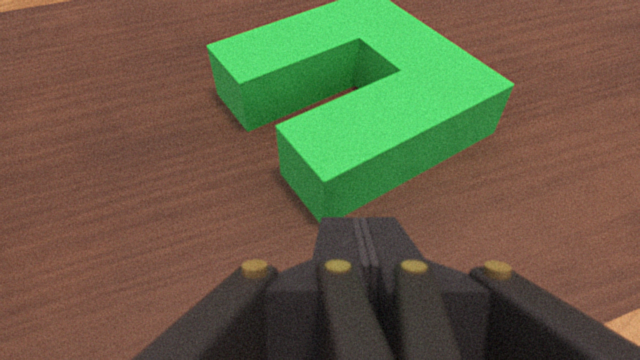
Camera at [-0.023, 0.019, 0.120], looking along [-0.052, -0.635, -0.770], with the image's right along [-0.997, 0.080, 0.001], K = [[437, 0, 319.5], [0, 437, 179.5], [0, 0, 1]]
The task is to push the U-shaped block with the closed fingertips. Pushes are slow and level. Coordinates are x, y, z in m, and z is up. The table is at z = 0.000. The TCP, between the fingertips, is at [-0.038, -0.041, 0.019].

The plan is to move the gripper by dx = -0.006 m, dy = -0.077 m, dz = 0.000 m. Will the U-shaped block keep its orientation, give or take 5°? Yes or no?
No

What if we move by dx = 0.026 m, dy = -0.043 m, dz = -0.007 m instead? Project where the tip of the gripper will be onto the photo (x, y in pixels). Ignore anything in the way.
[261, 153]
